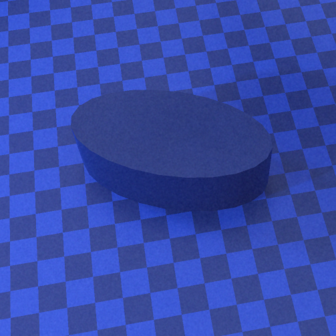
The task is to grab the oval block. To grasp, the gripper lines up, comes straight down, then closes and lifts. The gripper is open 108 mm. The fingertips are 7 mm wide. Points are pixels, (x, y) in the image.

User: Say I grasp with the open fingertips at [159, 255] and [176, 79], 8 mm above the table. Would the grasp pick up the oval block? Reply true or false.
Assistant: true
